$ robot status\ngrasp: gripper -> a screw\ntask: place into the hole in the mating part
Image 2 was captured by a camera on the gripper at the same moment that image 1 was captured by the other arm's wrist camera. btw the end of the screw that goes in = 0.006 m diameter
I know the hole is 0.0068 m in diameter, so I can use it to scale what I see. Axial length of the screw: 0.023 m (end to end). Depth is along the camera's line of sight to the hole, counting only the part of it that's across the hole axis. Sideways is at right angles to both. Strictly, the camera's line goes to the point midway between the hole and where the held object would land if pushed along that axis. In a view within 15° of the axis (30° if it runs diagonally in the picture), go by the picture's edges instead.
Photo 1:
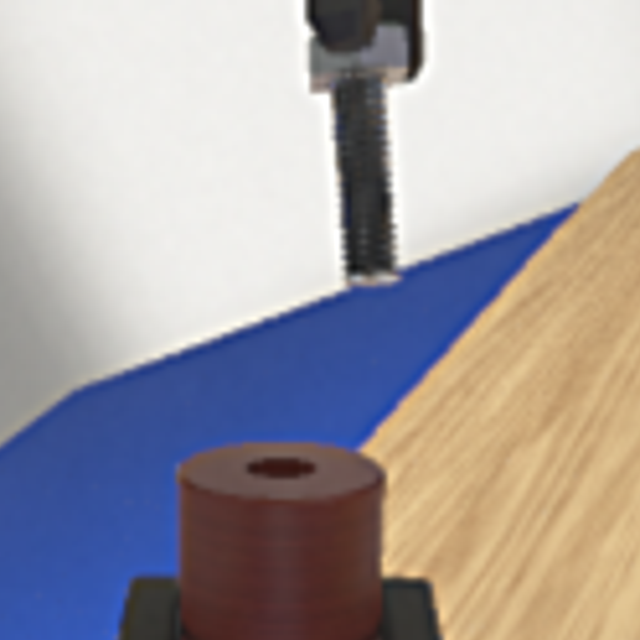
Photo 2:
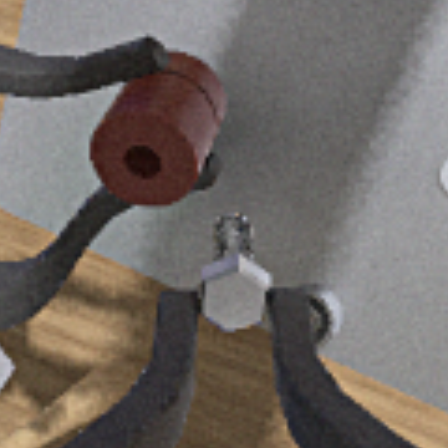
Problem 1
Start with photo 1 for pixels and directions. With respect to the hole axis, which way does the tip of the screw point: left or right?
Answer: Right

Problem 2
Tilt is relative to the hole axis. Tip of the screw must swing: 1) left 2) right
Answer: 1

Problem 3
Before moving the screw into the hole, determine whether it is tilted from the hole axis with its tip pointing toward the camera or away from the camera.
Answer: Toward

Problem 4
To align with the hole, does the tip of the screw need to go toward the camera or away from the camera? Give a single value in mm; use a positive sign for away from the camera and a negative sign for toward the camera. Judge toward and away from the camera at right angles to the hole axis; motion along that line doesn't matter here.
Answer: -17.1
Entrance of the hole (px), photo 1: (281, 467)
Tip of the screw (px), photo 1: (371, 281)
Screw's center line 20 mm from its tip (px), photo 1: (357, 70)
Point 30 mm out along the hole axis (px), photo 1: (284, 114)
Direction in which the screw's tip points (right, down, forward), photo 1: [0.08, 0.99, 0.13]
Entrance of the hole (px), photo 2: (142, 162)
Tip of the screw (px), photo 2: (233, 229)
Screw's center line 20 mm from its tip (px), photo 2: (233, 290)
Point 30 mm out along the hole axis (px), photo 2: (85, 269)
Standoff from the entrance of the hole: 14.3 mm
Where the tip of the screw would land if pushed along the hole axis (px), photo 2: (250, 180)
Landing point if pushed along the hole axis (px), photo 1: (366, 423)

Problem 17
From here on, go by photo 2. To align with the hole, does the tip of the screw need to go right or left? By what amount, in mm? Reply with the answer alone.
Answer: Left, 18.0 mm

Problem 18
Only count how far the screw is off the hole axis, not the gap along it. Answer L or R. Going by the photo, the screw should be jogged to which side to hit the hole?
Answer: L
